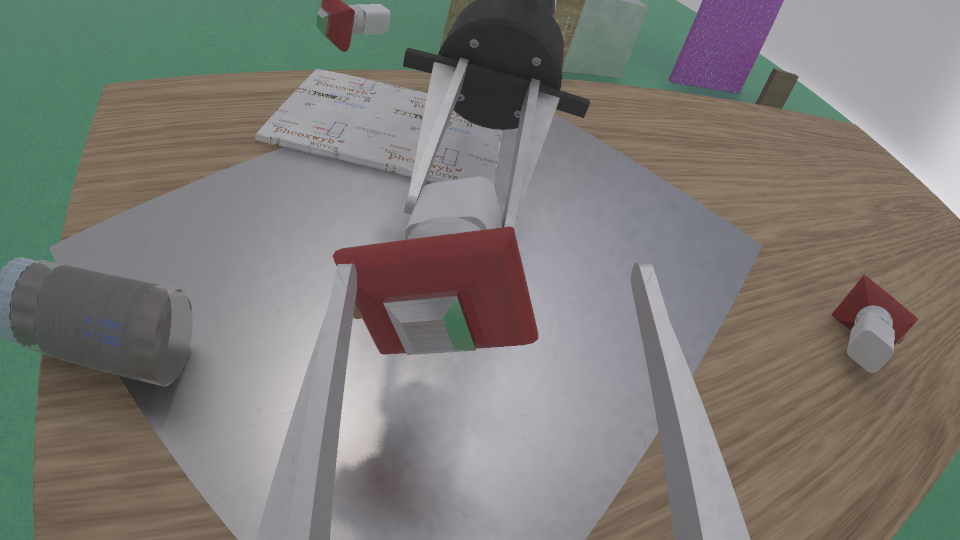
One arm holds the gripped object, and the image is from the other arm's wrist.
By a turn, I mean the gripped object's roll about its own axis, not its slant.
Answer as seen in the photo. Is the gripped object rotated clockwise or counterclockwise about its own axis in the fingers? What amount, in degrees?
counterclockwise, 27.9°
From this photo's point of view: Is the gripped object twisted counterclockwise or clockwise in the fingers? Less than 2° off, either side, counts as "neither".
counterclockwise
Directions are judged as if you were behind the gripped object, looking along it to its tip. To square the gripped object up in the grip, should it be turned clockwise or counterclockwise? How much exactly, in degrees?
counterclockwise, 27.9°
